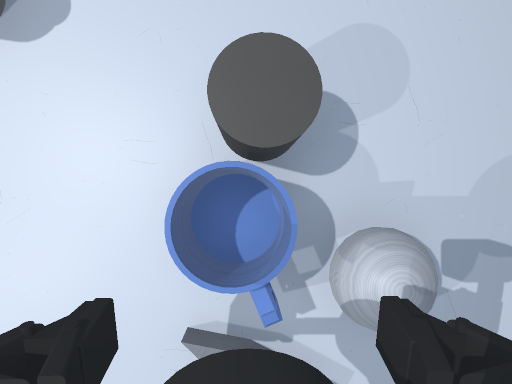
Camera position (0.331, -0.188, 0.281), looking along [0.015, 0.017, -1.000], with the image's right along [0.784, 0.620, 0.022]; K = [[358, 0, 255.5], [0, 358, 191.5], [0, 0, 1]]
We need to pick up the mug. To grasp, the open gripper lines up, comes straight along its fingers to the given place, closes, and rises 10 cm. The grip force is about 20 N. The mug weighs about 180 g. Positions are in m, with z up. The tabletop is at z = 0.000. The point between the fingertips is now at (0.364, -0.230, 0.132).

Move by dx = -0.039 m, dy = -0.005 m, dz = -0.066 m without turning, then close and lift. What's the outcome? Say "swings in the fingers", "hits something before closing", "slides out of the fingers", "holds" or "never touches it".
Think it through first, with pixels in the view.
Open fingertips: (100, 250) and (281, 249)
Their height above the table: 0.066 m
Way in: a finger hits the mug at (284, 265).
Answer: hits something before closing
